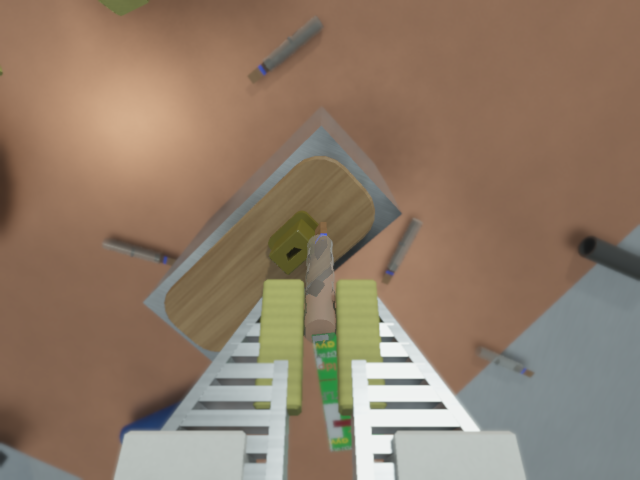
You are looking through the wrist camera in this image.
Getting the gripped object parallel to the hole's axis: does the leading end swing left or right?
right

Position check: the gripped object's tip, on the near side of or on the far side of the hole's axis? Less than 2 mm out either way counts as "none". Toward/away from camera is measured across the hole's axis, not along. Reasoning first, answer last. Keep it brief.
Leading end at [319, 226], hole at [292, 253]
Gap along the axis ≈ 2.0 mm
Pushed straight in, it lands at [320, 224]
Its miss has a component of 34.9 px to the near side
Scale that way ≈ 3.44 px/mm
Offset = 34.9 / 3.44 = 10.1 mm
Final answer: near side

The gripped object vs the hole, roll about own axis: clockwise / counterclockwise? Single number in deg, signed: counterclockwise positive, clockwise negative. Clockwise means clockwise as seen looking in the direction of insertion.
15

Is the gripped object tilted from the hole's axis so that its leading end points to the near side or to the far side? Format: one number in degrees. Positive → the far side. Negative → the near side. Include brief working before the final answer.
If it were straight, the gripped object would be seen about 18° from end-on
It's seen about 28° from end-on
Its tail end leans 28 - 18 = 10° to the far side, so its leading end points to the near side
Final answer: -10

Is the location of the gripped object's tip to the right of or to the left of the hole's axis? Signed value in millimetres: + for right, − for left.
5.3

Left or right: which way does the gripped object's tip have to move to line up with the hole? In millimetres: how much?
left, 5.3 mm
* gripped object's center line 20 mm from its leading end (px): [319, 268]
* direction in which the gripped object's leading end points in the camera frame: [0.00, -0.49, 0.87]
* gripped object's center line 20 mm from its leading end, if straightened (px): [315, 254]
